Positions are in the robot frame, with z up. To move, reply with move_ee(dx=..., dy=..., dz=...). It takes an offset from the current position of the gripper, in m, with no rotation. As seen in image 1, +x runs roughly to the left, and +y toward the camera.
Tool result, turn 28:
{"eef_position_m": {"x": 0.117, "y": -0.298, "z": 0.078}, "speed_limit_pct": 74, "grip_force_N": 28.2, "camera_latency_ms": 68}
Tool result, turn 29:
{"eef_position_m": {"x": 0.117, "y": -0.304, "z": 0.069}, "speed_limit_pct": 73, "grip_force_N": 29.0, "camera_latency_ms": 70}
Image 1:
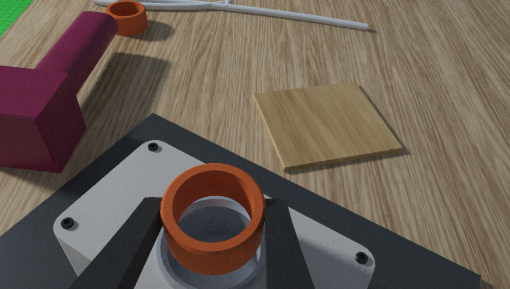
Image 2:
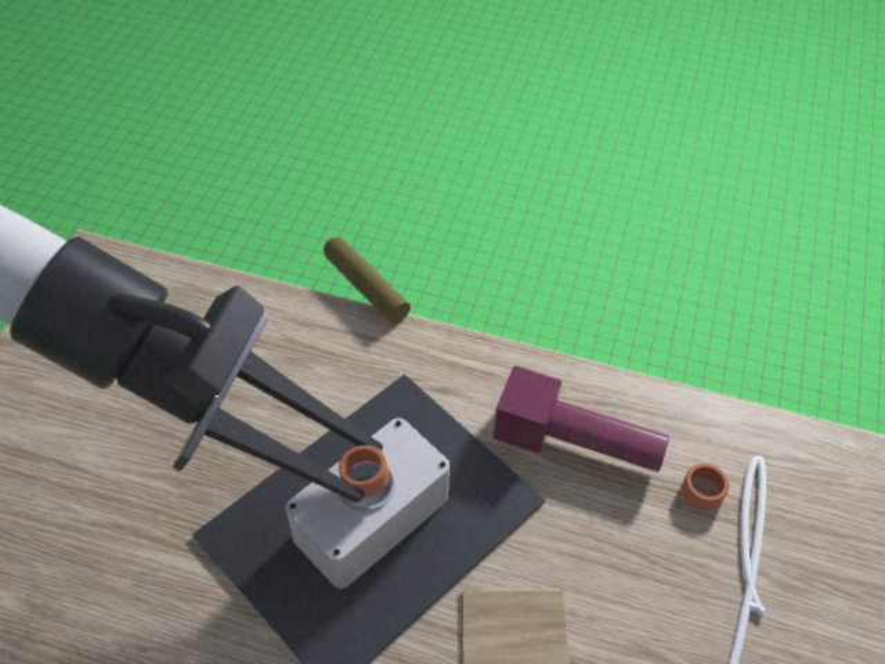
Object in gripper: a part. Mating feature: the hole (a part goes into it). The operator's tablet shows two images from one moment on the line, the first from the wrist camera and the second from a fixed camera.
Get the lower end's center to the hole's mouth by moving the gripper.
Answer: move_ee(dx=0.000, dy=0.000, dz=-0.009)
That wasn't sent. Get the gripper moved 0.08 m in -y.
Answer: move_ee(dx=0.000, dy=-0.080, dz=0.000)
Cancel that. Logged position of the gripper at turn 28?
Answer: {"x": 0.117, "y": -0.298, "z": 0.078}
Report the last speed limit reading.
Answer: 73%
